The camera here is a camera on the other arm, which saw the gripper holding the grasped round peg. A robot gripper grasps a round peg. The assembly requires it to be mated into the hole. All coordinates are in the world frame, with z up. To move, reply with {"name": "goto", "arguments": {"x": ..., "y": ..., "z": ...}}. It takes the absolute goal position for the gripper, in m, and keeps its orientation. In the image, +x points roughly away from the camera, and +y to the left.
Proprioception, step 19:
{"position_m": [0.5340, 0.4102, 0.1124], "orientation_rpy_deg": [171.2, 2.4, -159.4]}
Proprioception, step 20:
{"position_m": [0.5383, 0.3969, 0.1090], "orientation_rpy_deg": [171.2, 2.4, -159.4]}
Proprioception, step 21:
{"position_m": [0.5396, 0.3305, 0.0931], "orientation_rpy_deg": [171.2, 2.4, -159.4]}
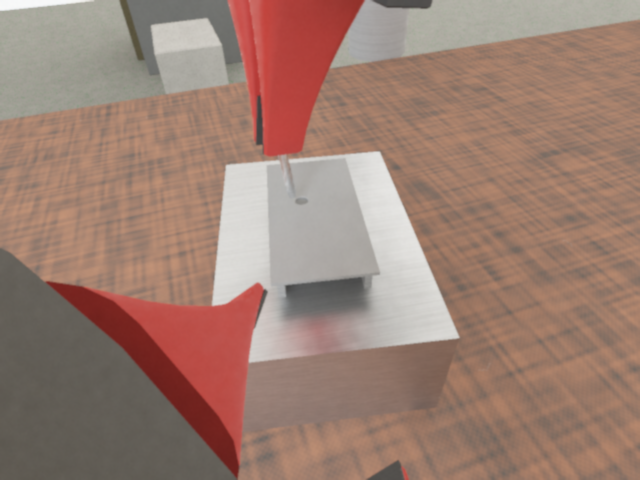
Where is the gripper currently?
[0.5396, 0.3305, 0.0931]
